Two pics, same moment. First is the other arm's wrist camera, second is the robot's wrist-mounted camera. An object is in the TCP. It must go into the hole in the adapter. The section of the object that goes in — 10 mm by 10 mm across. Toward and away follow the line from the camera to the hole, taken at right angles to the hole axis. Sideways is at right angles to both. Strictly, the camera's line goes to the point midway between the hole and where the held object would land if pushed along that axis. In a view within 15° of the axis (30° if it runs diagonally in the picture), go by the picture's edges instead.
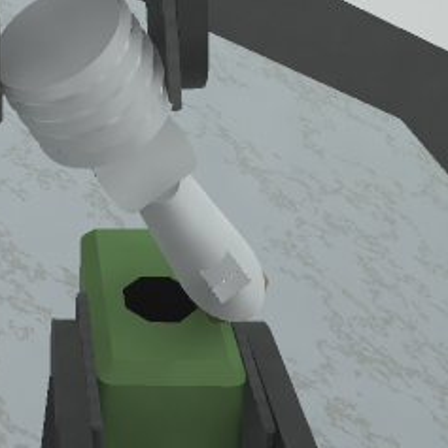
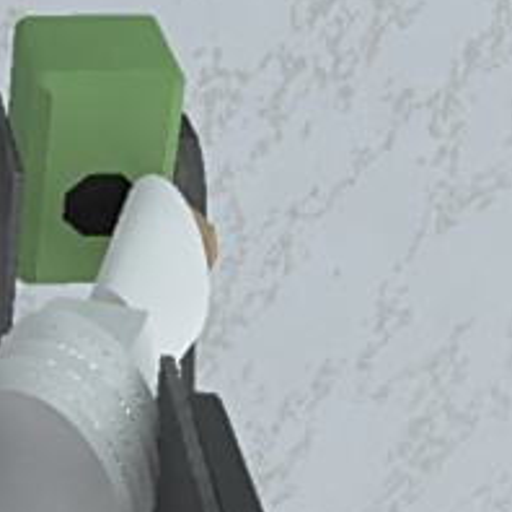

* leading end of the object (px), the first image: (235, 295)
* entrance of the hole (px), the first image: (159, 298)
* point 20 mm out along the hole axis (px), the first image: (166, 178)
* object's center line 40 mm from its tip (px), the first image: (88, 83)
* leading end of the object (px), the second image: (180, 234)
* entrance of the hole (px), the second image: (101, 205)
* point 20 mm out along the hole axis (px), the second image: (138, 309)
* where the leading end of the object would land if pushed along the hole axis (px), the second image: (174, 220)
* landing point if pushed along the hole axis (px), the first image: (234, 312)
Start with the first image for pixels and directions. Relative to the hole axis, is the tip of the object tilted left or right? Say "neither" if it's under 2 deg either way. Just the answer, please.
right
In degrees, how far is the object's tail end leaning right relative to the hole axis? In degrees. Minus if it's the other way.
-32
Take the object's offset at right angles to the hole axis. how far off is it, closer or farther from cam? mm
closer, 0.6 mm
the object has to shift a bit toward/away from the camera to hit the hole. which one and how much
away, 0.6 mm
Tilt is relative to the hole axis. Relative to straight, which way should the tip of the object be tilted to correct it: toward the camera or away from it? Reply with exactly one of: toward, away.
toward
